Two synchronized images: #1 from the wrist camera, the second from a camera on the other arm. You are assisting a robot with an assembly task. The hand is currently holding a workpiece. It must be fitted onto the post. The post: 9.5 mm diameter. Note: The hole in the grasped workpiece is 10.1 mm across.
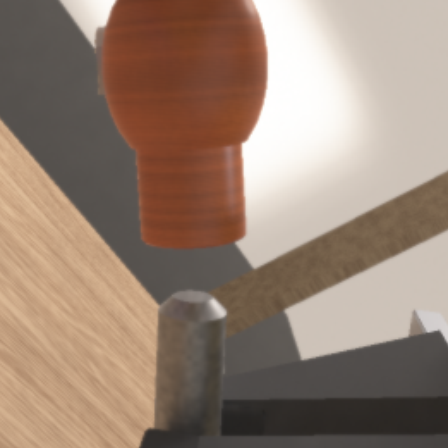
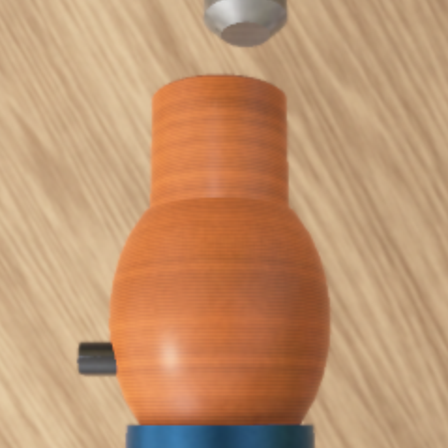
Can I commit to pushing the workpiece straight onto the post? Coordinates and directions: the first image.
Not yet. Tilt the workpiece's rear end 5° right, pivoting on its leading end. Shift the workpiece 2.9 mm towards the camera. Then guide it straight on.
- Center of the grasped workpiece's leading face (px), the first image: (193, 237)
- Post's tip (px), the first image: (192, 296)
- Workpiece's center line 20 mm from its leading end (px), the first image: (186, 93)
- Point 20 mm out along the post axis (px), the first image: (199, 151)
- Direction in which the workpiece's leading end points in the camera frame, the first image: [0.06, 0.99, 0.14]
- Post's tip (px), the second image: (245, 35)
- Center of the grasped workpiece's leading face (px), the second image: (219, 99)
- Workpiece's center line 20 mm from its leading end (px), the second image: (219, 281)
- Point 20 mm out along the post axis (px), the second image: (247, 204)
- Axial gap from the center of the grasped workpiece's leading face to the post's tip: 7.7 mm
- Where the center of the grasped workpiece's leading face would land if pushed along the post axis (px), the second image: (219, 37)
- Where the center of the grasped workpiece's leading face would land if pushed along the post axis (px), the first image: (191, 290)
